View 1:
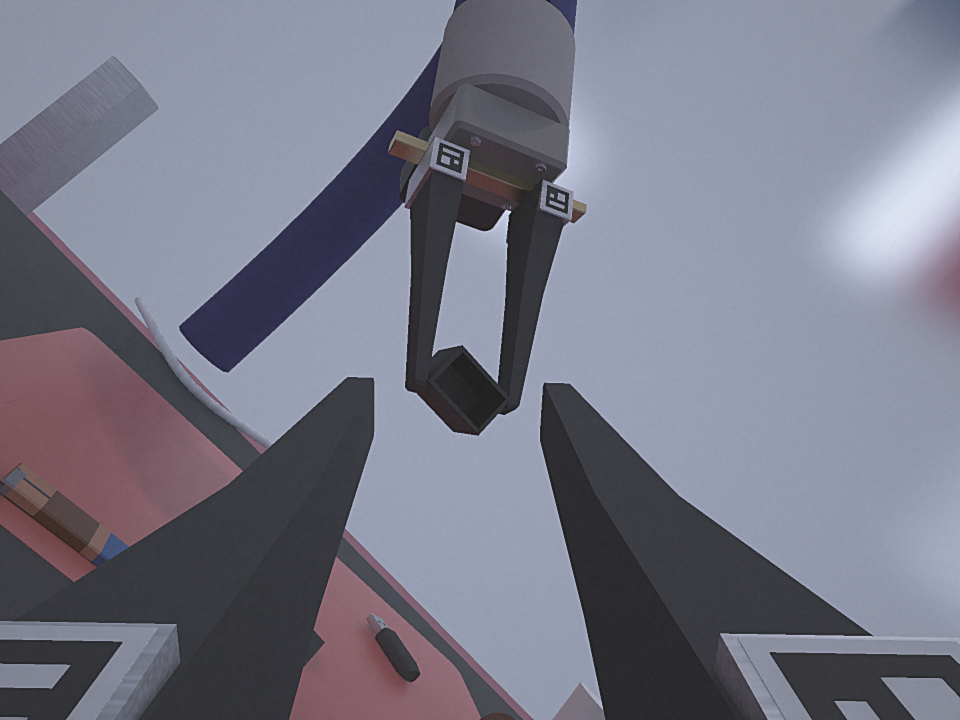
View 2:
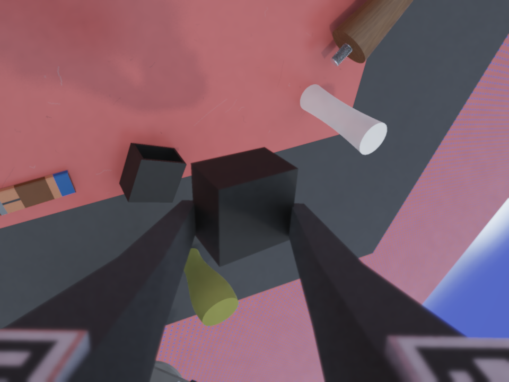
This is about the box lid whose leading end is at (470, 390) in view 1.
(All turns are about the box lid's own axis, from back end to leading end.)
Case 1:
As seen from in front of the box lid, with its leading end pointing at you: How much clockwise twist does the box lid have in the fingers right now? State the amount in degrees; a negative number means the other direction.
32
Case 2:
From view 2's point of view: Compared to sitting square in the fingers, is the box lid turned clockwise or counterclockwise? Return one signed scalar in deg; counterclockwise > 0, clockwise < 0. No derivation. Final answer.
32
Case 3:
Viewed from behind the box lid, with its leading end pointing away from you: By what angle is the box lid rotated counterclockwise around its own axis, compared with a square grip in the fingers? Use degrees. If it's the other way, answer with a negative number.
32
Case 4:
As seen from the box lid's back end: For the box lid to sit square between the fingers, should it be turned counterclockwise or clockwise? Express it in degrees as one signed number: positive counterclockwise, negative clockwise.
-32
